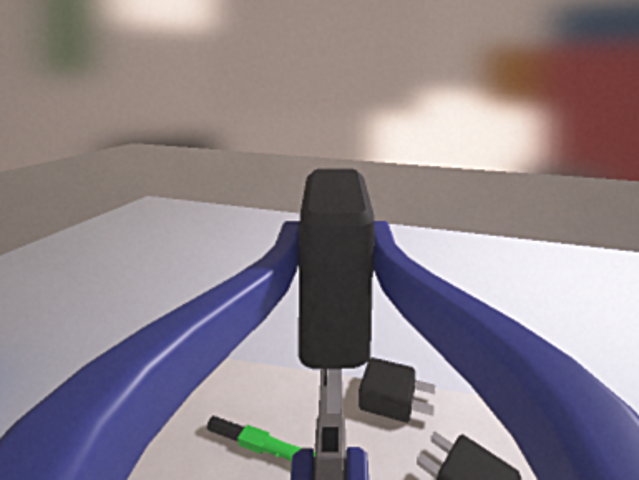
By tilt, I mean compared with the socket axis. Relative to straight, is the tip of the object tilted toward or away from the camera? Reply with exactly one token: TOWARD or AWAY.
AWAY
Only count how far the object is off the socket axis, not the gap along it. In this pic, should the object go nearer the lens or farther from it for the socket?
Nearer
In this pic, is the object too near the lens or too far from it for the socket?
Too far
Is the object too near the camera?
No
